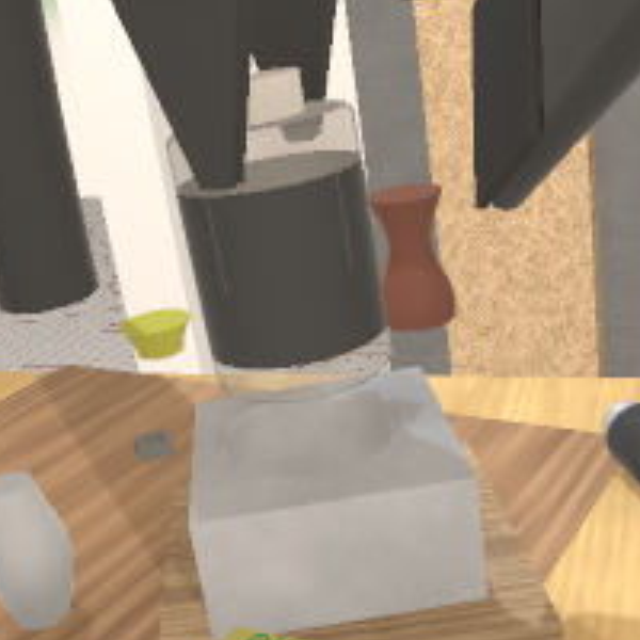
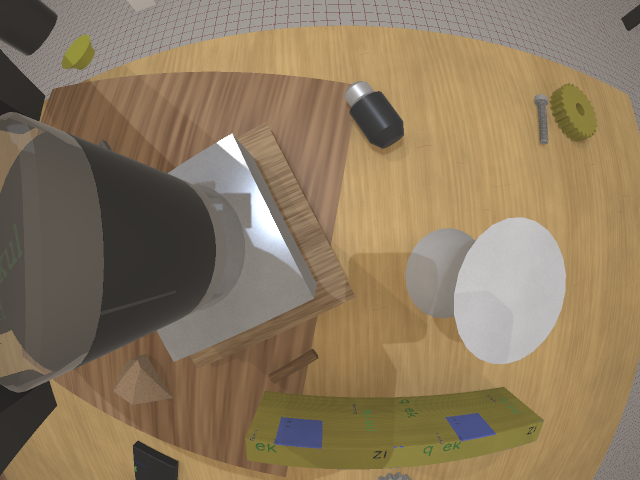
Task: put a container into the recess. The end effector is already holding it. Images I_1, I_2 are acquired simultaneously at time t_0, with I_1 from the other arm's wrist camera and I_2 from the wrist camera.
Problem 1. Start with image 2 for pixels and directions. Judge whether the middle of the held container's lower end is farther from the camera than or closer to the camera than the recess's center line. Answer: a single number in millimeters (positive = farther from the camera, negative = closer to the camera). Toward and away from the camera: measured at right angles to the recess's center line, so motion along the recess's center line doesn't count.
-2.8

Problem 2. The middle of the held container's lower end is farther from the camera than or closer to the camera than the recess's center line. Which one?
Closer

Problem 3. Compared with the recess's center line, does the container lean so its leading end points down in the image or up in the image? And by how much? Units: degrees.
Down, 1°

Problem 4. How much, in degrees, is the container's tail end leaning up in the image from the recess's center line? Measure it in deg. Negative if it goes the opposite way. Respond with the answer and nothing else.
1

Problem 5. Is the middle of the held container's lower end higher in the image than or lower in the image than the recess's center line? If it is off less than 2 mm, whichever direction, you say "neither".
neither

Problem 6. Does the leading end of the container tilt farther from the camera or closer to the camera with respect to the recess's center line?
Closer

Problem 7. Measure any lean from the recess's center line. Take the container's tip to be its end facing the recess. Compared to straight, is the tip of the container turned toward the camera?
Yes
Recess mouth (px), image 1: (306, 430)
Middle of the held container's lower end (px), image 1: (305, 369)
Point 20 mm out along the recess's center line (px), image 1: (297, 374)
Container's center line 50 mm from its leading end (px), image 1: (276, 216)
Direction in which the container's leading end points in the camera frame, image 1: [0.18, 0.93, 0.33]
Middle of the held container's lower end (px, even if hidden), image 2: (166, 248)
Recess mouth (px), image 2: (185, 247)
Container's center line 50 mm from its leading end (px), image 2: (71, 250)
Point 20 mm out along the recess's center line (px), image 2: (163, 248)
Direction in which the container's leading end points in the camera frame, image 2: [0.06, 0.01, 1.00]
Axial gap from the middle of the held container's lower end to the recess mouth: 21.8 mm
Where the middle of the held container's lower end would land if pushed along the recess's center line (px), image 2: (190, 247)
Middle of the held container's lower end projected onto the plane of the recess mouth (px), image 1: (314, 431)

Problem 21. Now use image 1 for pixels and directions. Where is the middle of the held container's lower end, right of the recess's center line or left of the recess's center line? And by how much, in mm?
Right, 2.6 mm
